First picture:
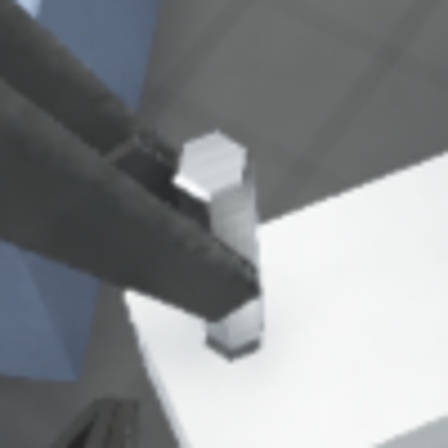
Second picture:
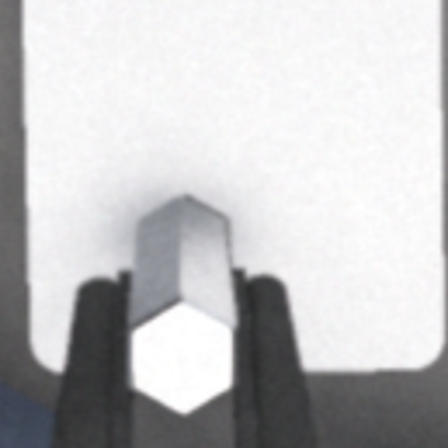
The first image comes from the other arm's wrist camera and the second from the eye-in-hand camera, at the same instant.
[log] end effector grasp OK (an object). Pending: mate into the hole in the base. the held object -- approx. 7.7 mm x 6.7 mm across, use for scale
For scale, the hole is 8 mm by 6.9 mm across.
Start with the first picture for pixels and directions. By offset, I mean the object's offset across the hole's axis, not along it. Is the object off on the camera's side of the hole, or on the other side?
the other side

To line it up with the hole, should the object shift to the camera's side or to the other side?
the camera's side

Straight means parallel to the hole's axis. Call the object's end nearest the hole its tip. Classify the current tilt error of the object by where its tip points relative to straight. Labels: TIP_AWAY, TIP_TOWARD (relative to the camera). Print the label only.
TIP_AWAY
